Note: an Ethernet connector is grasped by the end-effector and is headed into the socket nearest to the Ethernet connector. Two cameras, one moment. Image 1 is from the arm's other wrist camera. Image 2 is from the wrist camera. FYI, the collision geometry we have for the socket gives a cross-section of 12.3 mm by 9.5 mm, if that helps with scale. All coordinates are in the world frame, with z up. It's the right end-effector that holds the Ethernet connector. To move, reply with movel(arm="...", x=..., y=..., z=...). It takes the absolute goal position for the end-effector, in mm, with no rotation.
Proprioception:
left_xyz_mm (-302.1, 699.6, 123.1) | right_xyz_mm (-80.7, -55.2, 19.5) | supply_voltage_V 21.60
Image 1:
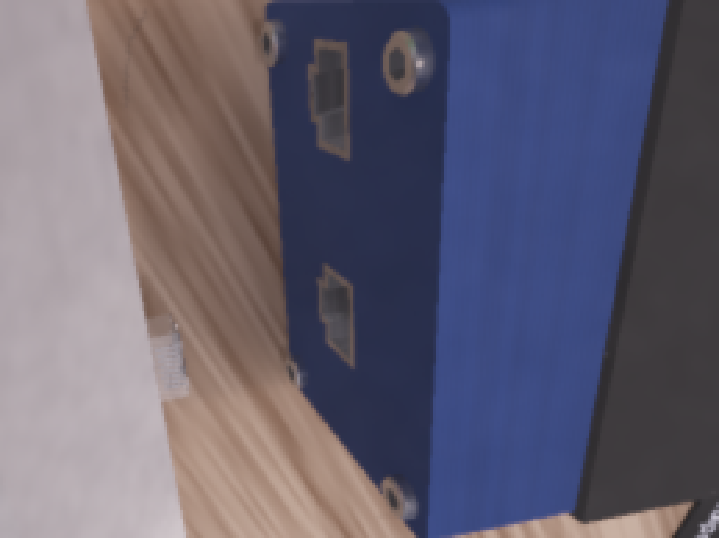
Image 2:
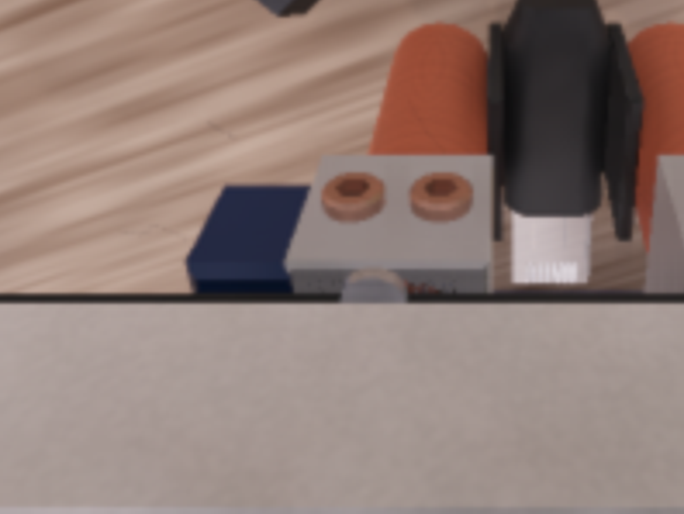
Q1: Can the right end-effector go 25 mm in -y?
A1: movel(arm="right", x=-80.7, y=-80.2, z=19.5)
